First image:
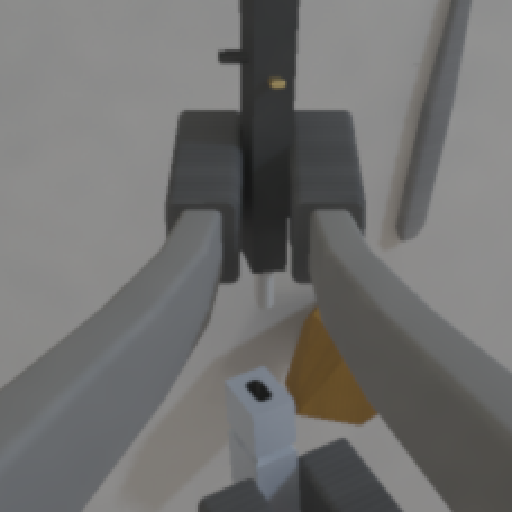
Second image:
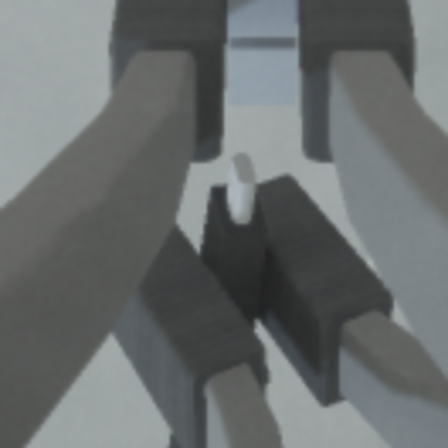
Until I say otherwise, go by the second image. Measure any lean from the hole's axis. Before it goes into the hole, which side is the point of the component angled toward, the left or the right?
It's angled toward the right.
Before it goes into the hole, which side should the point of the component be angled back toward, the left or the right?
It should be angled back toward the left.
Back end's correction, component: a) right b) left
a
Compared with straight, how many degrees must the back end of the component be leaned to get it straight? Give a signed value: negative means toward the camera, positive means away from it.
-3°
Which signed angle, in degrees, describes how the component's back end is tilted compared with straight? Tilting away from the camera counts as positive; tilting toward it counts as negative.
+3°
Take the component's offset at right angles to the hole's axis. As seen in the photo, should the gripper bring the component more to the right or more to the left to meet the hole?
It should bring it more to the right.
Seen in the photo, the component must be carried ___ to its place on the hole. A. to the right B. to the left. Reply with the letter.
A
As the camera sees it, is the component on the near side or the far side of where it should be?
the far side
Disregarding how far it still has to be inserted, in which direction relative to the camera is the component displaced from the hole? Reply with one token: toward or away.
away
